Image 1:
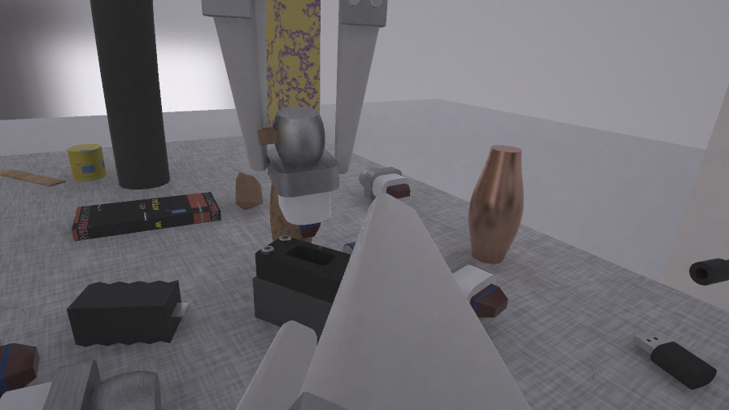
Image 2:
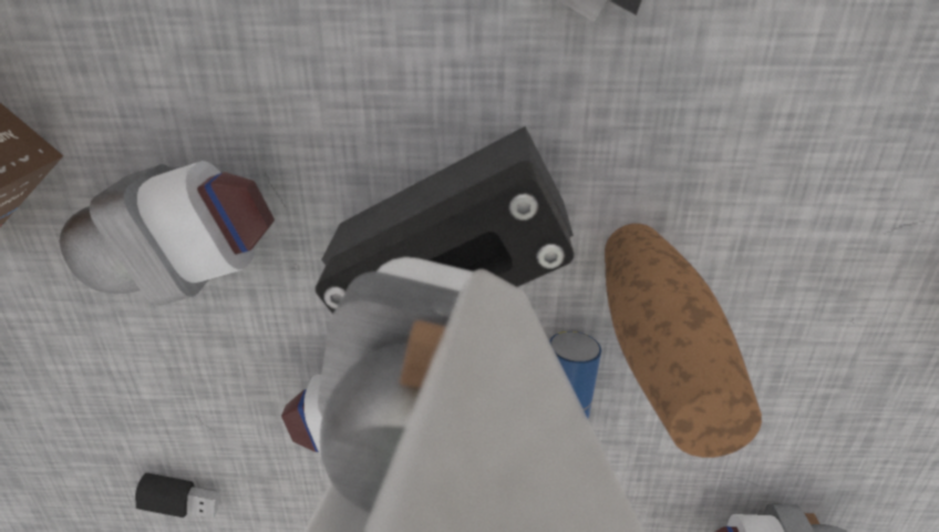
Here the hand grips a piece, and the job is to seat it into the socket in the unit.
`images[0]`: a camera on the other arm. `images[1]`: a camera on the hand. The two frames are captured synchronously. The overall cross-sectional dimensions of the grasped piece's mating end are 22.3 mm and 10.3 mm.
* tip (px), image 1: (305, 231)
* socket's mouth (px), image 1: (311, 255)
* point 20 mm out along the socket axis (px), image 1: (310, 220)
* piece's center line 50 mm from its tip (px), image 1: (299, 133)
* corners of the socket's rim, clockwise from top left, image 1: (284, 254), (298, 244), (337, 256), (324, 266)
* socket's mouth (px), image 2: (463, 267)
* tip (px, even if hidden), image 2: (449, 285)
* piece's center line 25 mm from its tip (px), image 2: (436, 344)
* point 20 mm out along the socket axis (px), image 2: (460, 311)
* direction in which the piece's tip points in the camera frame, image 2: [0.07, -0.42, 0.91]
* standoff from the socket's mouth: 16.0 mm
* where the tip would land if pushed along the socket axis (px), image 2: (453, 253)
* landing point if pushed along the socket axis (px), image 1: (306, 259)
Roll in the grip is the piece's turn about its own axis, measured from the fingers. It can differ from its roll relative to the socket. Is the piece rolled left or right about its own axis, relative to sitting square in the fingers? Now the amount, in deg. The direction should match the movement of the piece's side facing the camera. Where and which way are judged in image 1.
right, 19°
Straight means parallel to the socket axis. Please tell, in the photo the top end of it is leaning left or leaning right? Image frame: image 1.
left
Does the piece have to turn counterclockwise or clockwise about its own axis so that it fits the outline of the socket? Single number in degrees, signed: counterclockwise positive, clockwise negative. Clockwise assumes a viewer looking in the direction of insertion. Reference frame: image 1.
42
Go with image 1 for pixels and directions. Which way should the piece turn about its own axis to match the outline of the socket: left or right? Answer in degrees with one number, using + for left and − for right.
-42
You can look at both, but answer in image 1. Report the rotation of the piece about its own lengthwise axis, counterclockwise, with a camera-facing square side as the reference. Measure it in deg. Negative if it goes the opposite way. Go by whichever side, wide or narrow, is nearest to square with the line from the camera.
12
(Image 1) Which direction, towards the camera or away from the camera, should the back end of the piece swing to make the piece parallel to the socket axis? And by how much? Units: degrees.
away, 4°
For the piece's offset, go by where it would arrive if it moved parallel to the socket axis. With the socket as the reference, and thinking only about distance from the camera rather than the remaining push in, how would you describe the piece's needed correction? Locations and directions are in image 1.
Further from the camera
